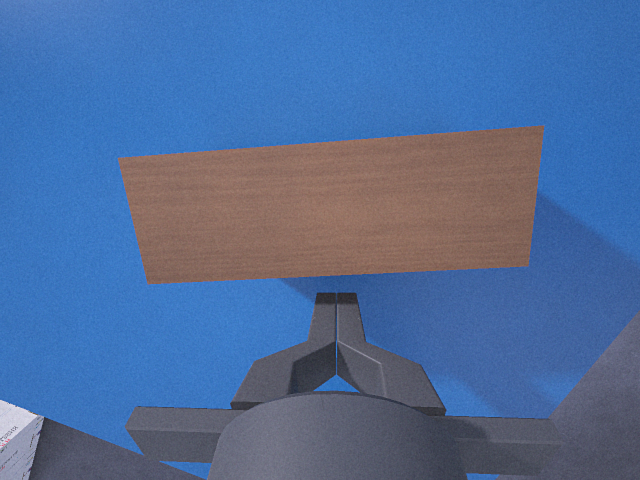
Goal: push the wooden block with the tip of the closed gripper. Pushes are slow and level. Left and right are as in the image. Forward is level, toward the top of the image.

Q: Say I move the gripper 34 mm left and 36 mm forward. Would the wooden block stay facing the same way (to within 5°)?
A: No

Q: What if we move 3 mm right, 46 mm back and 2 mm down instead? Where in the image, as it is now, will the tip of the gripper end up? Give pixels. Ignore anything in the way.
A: (342, 402)

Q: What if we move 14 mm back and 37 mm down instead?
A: (336, 300)

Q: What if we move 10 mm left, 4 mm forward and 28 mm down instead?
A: (315, 274)

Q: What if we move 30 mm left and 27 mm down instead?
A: (273, 279)
